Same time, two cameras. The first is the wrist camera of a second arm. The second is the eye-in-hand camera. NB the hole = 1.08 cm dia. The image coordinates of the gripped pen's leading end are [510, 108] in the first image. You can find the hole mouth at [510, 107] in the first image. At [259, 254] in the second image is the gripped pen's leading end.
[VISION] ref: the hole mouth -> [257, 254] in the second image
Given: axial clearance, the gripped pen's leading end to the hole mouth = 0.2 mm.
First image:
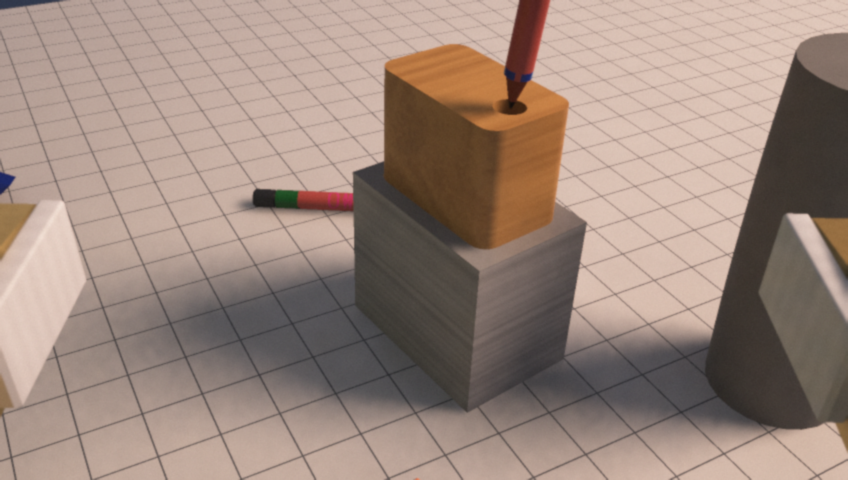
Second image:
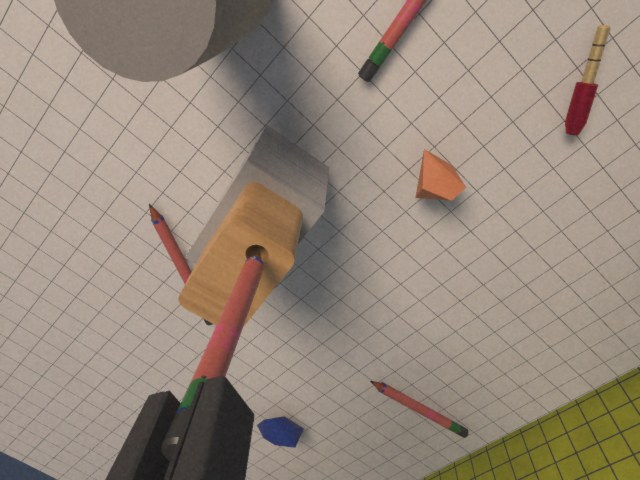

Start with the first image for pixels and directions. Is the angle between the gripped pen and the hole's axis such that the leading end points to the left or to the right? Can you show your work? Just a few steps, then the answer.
Leading end at [510, 108]
30 mm back along its center line: [530, 17]
If it were straight, that would be at [519, 14]
The difference has a component of 11.4 px to the right
At about 3.48 px/mm, that's 11.4 / 3.48 = 3.3 mm
Its tail end leans asin(3.3 / 30) = 6° that way, so its leading end points to the left
So: left
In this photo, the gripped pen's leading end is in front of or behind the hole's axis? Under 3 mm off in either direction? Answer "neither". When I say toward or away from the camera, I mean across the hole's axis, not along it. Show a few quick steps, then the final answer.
The first image: leading end at [510, 108], hole at [510, 107]
The second image: leading end at [259, 254], hole at [257, 254]
Let g be the gap along the axis, d the offset away from the first image's camera, and s the offset to the right in the first image
s ≈ 0.2 mm
In the first image it looks -0.3 mm out along the axis: 0.89 g + 0.45 d = -0.3
In the second image it looks 0.8 mm across the axis (right is positive): -0.86 d - 0.51 s = 0.8
Solving: g = 0.2 mm, d = -1.0 mm
So: neither
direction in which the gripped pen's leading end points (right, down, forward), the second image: [0.05, -0.40, 0.91]
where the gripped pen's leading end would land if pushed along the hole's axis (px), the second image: [259, 254]
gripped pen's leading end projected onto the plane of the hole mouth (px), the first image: [510, 108]
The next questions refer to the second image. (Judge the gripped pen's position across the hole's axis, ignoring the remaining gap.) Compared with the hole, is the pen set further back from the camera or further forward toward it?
Further forward
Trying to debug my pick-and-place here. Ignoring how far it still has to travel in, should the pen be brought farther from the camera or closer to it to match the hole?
Farther
